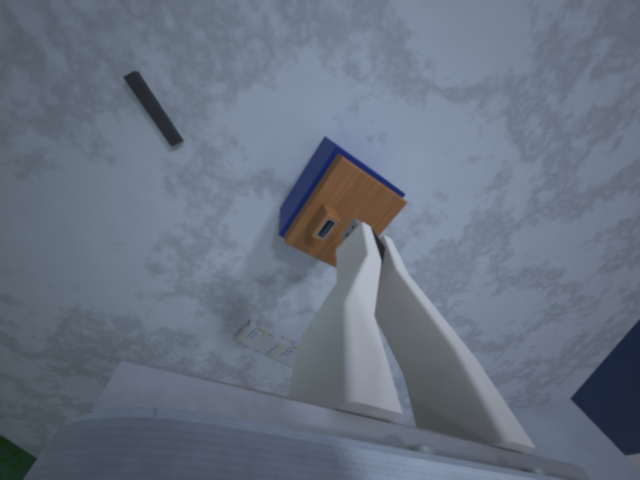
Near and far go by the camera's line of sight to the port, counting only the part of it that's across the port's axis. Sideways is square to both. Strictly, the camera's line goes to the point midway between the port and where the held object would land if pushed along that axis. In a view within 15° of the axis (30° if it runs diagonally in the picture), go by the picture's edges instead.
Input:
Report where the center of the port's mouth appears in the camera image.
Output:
(325, 229)
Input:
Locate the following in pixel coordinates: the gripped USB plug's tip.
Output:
(350, 227)
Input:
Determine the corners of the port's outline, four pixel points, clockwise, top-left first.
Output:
(328, 219), (335, 222), (323, 238), (316, 235)
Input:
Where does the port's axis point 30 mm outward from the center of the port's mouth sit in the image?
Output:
(334, 257)
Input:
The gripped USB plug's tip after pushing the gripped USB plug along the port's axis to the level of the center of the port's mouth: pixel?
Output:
(346, 219)
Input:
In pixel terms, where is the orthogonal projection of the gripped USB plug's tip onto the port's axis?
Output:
(328, 237)
